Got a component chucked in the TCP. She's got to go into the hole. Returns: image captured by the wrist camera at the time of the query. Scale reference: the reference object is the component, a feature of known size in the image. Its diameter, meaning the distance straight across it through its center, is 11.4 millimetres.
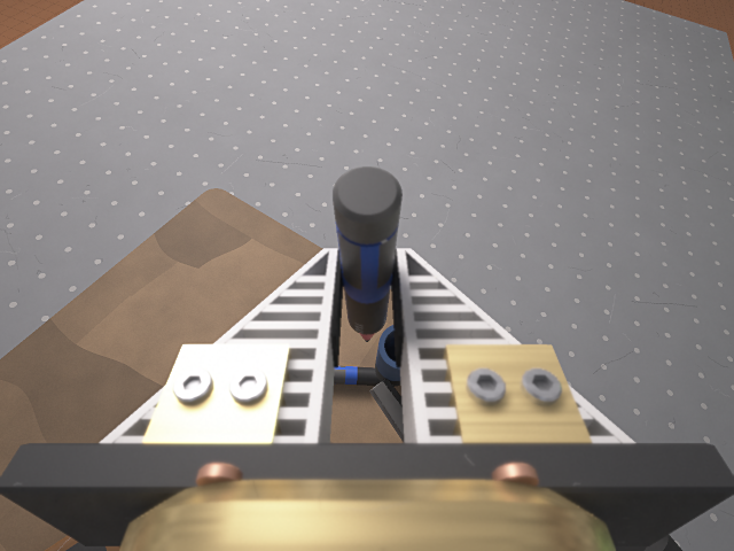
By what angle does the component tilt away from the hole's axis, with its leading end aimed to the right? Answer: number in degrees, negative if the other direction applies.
1

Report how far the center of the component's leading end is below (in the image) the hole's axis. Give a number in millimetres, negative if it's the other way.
0.2

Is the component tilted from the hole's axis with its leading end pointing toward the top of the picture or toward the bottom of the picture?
down

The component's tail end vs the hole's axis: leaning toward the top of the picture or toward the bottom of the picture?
up
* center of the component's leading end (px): (367, 340)
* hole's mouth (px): (401, 345)
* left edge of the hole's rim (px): (384, 345)
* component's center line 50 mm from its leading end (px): (367, 281)
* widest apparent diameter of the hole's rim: 35 px
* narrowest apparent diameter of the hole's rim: 34 px
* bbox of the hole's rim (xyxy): [384, 328, 419, 363]
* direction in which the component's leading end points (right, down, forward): [0.00, 0.43, 0.90]

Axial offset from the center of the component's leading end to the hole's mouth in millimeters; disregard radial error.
Hard to tell from nearly end-on: probably 0 to 11 mm. A look from the side would help.
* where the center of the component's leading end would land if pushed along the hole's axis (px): (366, 346)
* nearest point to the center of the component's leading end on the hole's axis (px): (403, 340)
